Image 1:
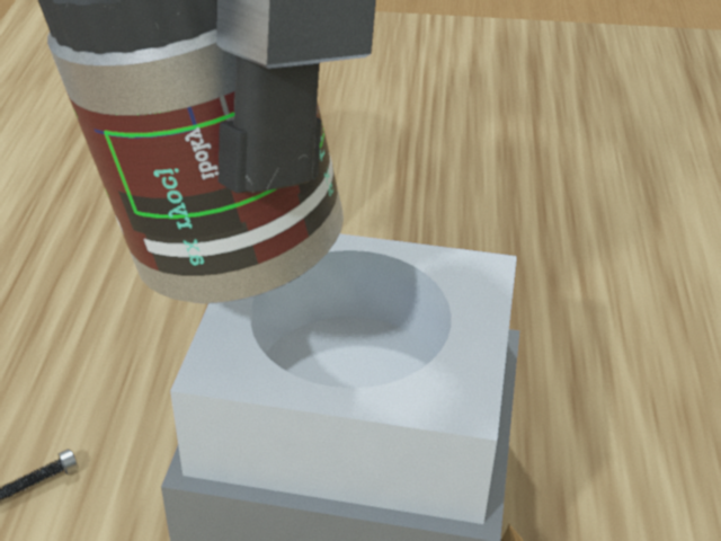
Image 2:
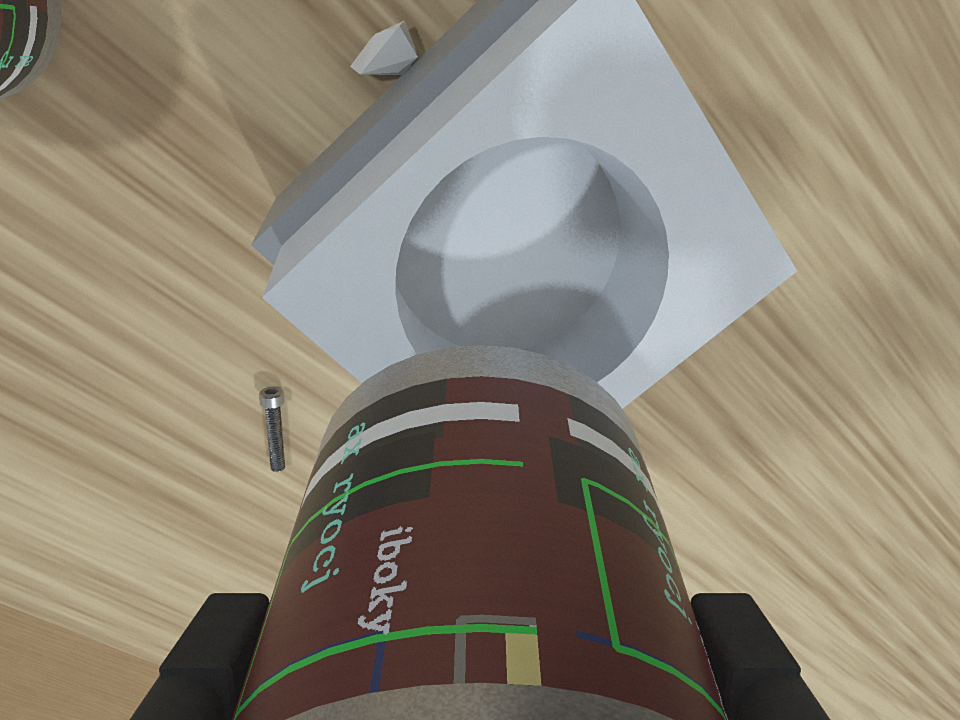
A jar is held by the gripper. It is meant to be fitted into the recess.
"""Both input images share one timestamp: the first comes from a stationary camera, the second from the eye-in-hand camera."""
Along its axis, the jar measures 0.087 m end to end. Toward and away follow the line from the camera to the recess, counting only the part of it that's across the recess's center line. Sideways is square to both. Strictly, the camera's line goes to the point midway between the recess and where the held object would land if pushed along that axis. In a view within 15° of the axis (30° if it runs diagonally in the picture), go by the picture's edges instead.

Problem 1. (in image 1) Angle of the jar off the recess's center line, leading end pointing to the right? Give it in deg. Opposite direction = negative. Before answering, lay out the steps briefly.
Leading end at (241, 239)
50 mm back along its center line: (193, 87)
If it were straight, that would be at (230, 90)
The difference has a component of 37.4 px to the left
At about 3.85 px/mm, that's 37.4 / 3.85 = 9.7 mm
Its tail end leans asin(9.7 / 50) = 11° that way, so its leading end points to the right
Answer: 11
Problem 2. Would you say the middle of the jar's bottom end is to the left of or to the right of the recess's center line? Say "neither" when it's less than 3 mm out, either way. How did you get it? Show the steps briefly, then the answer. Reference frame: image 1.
Leading end at (241, 239), recess at (351, 313)
Gap along the axis ≈ 31.6 mm
Pushed straight in, it lands at (246, 318)
Its miss has a component of 104.2 px to the left
Scale that way ≈ 3.2 px/mm
Offset = 104.2 / 3.2 = 32.6 mm
Answer: Left
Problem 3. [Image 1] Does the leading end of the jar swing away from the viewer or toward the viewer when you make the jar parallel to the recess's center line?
Away
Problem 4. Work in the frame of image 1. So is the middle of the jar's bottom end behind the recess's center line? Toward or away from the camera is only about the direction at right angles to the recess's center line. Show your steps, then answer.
Image 1: leading end at (241, 239), recess at (351, 313)
Image 2: leading end at (479, 473), recess at (536, 284)
Let g be the gap along the axis, d the offset away from image 1's camera, and s the offset to the right in image 1
s ≈ -32.6 mm
In image 1 it looks 21.0 mm out along the axis: 0.73 g + 0.68 d + 0.05 s = 21.0
In image 2 it looks 22.9 mm out along the axis: 0.42 g - 0.86 d - 0.28 s = 22.9
Solving: g = 31.6 mm, d = -0.6 mm
Answer: No
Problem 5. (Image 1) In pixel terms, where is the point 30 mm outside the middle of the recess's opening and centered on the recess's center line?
(352, 239)
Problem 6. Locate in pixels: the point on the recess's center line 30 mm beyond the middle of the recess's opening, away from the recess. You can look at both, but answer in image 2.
(576, 338)
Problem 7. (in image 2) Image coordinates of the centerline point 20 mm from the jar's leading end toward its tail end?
(479, 555)
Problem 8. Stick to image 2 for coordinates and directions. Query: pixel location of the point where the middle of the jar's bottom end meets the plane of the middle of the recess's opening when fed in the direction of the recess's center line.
(457, 394)
